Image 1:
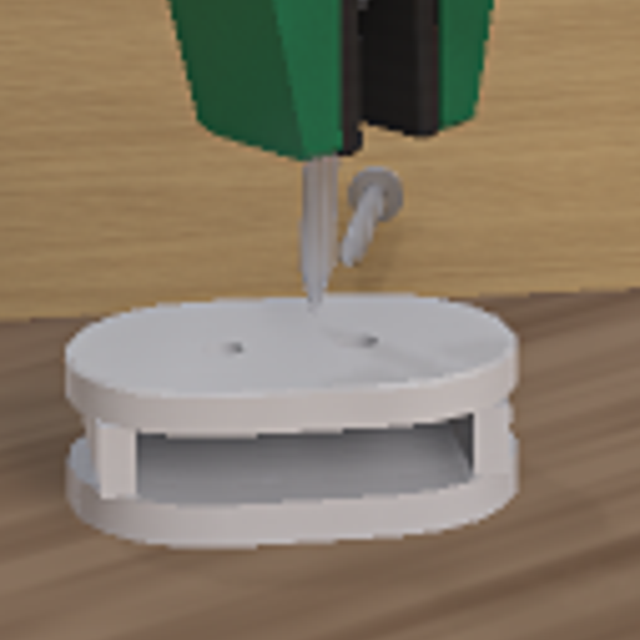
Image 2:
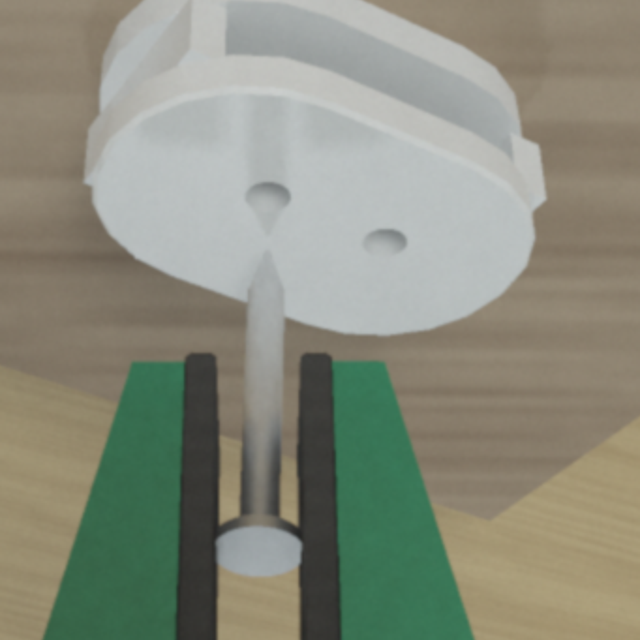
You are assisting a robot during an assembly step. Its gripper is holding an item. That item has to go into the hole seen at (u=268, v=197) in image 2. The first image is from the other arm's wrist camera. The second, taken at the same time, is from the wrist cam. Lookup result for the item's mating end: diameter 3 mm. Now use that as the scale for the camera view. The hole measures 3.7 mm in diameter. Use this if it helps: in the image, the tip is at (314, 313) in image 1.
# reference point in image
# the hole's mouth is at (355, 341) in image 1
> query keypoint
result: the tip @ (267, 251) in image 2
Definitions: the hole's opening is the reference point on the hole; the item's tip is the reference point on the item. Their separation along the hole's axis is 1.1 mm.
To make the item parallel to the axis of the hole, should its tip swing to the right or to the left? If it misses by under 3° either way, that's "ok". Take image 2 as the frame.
ok

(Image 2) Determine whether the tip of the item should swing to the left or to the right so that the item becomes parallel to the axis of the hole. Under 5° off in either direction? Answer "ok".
ok

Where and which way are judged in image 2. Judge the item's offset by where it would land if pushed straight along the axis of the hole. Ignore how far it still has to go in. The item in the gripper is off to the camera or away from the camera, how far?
Away from the camera, 5.7 mm.

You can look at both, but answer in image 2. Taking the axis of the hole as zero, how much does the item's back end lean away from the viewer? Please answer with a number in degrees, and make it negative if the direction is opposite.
-4

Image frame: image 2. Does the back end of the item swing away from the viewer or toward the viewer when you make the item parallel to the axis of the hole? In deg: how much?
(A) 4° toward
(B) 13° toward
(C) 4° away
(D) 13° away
C
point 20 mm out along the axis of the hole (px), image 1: (353, 111)
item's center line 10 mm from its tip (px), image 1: (319, 202)
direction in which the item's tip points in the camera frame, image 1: [-0.08, 0.94, 0.34]
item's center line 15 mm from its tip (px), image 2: (263, 397)
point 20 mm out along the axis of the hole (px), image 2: (267, 409)
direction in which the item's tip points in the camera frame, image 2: [0.02, -0.72, 0.69]
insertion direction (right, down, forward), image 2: [0.00, -0.77, 0.64]
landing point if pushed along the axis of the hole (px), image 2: (267, 241)
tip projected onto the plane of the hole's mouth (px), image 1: (314, 325)

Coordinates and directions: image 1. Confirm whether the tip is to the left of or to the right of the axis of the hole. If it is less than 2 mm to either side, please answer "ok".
left

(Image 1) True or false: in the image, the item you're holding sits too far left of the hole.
True

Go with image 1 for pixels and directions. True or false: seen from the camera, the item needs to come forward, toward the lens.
True

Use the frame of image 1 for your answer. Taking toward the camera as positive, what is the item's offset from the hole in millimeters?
-4.5 mm
